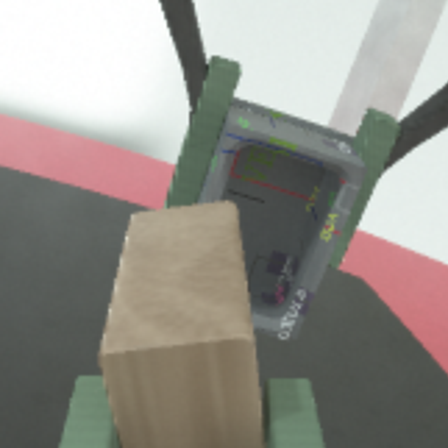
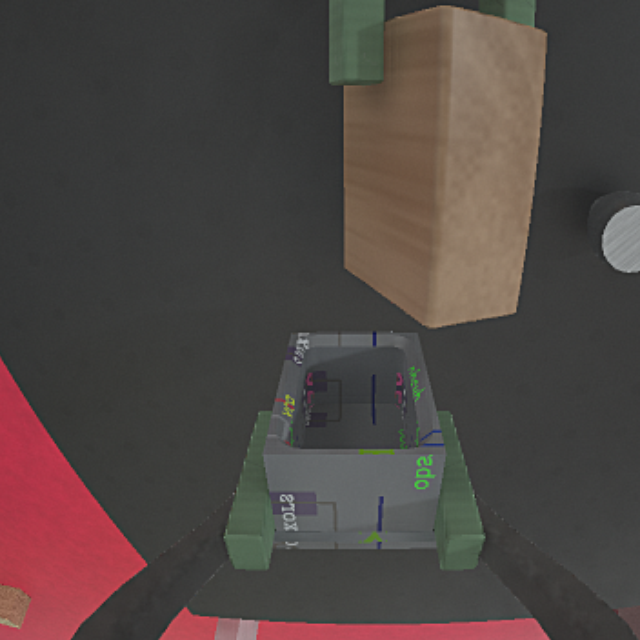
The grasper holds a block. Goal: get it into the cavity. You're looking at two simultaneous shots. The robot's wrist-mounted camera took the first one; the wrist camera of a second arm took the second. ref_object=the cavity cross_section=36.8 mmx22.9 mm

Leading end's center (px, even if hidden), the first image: (194, 287)
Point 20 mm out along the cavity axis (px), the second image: (354, 284)

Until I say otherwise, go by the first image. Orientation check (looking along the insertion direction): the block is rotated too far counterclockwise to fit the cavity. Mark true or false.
True

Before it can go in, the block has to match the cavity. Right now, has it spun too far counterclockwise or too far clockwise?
counterclockwise
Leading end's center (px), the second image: (423, 287)
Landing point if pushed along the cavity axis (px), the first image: (194, 251)

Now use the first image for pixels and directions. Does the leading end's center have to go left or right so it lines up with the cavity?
Right

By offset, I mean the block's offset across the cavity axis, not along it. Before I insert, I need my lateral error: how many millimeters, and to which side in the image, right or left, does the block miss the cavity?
15 mm, left
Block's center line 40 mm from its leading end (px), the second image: (434, 75)
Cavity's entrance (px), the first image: (265, 239)
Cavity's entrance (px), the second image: (354, 381)
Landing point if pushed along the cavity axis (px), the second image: (417, 363)

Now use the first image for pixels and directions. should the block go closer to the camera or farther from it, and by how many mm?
closer to the camera, 1 mm

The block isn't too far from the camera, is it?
Yes, it is.

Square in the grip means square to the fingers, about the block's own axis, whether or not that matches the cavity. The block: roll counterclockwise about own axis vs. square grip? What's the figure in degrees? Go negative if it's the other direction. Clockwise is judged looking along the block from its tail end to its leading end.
8
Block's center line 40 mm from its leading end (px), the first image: (192, 410)
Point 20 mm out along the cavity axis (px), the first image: (273, 280)
